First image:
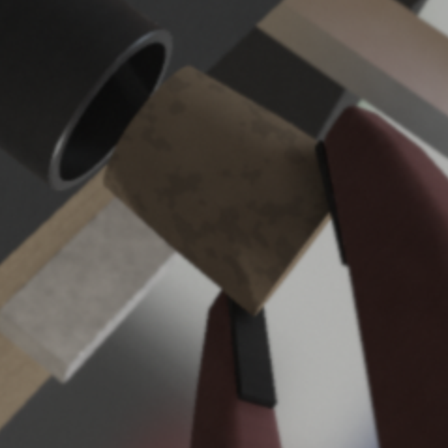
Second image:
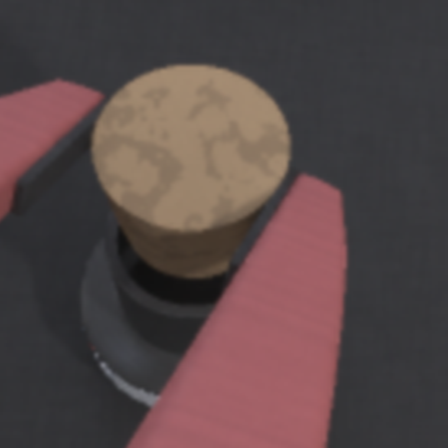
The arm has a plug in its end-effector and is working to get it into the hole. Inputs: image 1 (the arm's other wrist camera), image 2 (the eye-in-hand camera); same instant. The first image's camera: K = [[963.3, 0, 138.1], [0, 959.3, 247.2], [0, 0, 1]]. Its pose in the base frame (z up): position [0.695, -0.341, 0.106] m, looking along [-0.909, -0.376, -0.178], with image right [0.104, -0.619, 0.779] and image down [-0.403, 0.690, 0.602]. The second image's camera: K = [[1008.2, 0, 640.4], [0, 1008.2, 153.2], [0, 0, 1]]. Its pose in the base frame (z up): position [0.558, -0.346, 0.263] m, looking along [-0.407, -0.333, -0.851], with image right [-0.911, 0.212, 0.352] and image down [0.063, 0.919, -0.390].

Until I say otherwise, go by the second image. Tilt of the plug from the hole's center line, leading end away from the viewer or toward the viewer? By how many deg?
1 deg toward

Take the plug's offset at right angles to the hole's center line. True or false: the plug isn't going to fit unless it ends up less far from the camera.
True

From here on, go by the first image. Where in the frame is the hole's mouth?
(113, 113)

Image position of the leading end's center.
(149, 128)

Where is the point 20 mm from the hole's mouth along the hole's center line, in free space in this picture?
(208, 184)

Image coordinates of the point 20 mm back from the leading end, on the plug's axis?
(245, 198)

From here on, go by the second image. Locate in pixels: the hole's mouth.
(198, 235)

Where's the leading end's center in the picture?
(197, 215)

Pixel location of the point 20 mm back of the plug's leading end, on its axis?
(195, 174)

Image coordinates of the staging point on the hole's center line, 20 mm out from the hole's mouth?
(195, 198)

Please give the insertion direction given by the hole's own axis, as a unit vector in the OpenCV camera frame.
[-0.35, 0.39, 0.85]

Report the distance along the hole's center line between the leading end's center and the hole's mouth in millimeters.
6.2 mm

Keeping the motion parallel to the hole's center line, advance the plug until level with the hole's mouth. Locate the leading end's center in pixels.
(198, 226)

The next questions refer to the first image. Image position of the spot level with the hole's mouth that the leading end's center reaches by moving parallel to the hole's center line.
(120, 106)

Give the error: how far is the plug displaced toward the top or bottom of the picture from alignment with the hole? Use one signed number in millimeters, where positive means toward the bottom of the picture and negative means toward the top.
-1.6 mm

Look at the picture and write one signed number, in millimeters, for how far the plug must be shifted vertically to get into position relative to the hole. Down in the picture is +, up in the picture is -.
+1.6 mm
